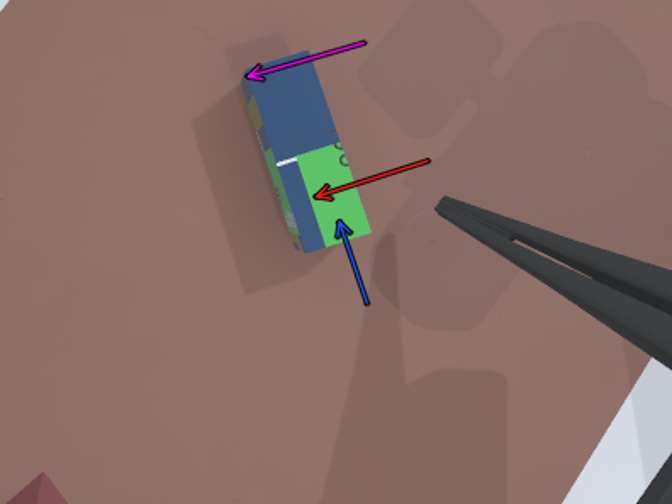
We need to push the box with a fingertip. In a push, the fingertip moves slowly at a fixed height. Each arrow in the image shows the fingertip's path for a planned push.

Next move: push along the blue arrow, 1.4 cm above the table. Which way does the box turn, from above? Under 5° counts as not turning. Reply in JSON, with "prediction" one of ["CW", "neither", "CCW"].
{"prediction": "neither"}
